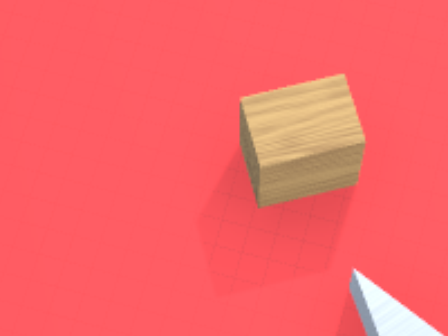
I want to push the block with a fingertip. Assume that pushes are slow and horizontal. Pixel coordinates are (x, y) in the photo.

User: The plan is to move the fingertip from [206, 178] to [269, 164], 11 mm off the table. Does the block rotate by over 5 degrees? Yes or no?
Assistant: No

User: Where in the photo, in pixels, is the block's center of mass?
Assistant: [300, 142]

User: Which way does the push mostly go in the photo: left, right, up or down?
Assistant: right
